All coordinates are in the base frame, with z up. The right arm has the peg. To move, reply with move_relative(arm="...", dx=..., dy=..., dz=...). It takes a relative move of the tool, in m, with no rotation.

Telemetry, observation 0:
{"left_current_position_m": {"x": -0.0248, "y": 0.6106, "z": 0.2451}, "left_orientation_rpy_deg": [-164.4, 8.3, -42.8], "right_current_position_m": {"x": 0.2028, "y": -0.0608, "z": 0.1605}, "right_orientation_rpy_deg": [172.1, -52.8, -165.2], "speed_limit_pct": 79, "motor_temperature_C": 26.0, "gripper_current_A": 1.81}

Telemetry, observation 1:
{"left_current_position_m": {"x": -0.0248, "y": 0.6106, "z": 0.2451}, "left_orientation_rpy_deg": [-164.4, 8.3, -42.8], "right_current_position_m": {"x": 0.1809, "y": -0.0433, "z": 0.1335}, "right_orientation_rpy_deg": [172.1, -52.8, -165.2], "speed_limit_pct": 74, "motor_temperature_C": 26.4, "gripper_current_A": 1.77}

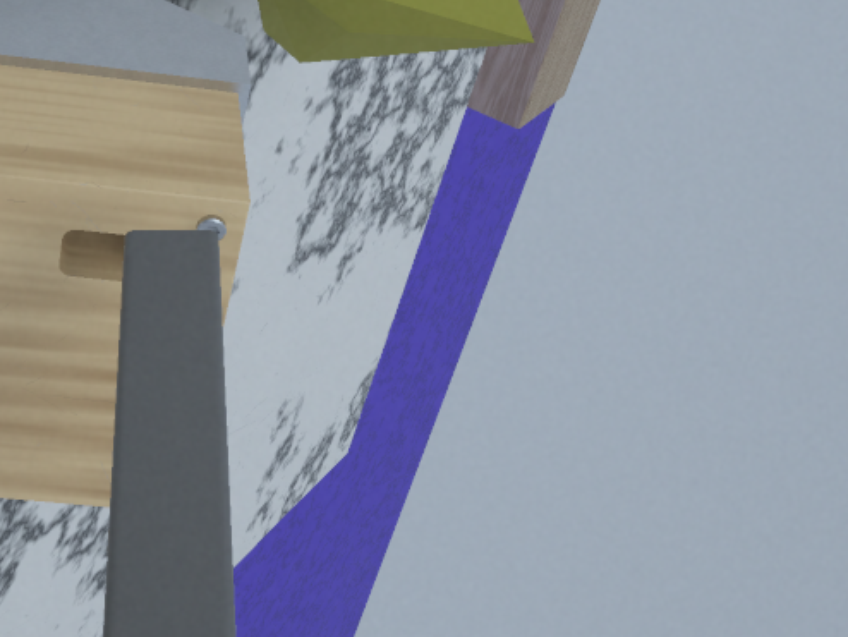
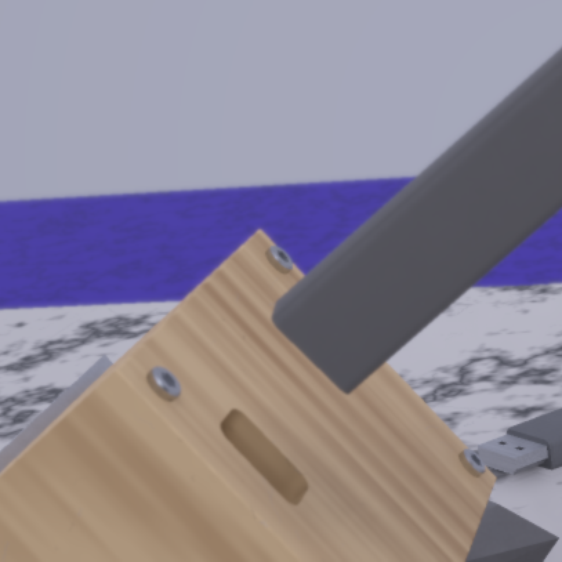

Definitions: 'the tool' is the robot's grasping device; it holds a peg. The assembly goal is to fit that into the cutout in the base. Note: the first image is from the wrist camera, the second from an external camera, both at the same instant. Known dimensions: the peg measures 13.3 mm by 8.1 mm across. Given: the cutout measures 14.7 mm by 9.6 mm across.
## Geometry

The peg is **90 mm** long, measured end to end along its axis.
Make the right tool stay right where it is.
move_relative(arm="right", dx=0.0000, dy=0.0000, dz=0.0000)
